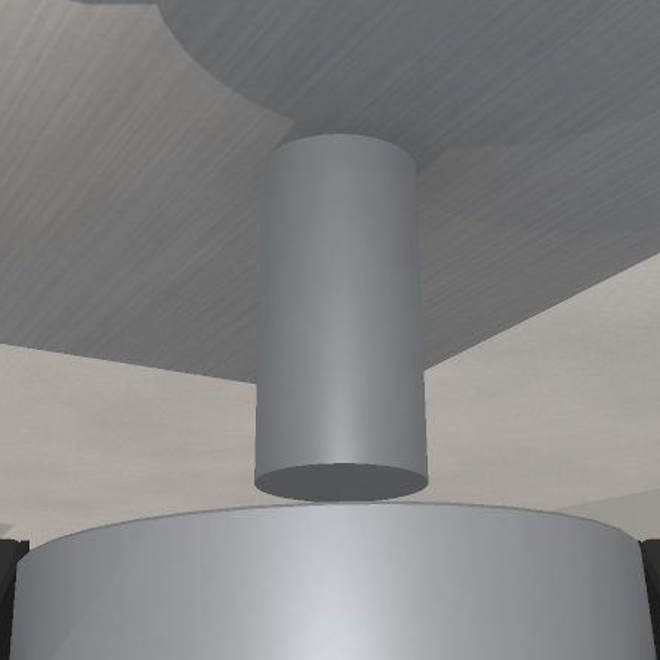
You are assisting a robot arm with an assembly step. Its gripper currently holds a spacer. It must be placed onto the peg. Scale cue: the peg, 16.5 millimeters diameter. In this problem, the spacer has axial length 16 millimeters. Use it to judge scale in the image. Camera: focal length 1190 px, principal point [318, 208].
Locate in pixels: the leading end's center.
[328, 567]
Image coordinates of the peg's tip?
[341, 484]
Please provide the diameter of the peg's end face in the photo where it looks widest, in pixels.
174 px
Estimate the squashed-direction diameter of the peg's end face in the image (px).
39 px
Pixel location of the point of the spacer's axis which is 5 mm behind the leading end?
[330, 625]
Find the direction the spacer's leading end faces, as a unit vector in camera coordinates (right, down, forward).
[-0.03, -0.90, 0.44]
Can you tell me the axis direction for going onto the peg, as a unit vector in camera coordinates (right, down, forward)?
[0.00, -0.90, 0.43]
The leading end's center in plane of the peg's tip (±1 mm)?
No
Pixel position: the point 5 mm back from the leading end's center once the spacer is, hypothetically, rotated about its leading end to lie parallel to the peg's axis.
[329, 625]
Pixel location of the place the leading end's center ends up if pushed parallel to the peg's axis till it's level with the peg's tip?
[328, 477]
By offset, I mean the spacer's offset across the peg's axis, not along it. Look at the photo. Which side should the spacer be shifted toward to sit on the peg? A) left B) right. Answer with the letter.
B
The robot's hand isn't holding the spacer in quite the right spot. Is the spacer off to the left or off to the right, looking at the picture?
It's off to the left.
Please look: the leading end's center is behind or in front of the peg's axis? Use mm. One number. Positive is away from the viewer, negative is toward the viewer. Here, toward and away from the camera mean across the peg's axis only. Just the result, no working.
-3
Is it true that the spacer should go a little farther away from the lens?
Yes
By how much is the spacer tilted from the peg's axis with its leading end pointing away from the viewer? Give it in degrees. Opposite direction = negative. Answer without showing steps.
0.3
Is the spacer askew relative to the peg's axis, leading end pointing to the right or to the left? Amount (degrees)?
Left, 1.6°
